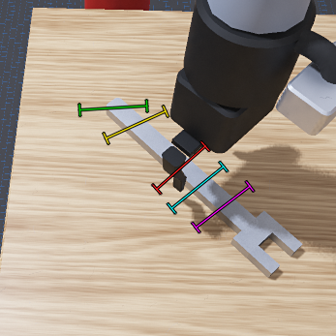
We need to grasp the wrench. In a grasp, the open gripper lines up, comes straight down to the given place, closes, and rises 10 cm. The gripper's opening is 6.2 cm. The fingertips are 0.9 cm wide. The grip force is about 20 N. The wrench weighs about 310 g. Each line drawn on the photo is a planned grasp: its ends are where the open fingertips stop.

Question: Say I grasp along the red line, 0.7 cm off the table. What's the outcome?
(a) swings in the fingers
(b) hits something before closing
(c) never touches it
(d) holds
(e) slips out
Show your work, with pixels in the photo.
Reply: Open fingertips: (156, 189) and (205, 146)
Way in: clear.
The fingers overlap it by 0.3 cm from their tips.
Width at the pads: 1.6 cm
Once gripped, the pads press on it head-on.
Weight: about 310 g
Center of mass: (199, 183), 2.1 cm horizontally from the middle of where it's gripped
The pads can hold that.
Answer: d
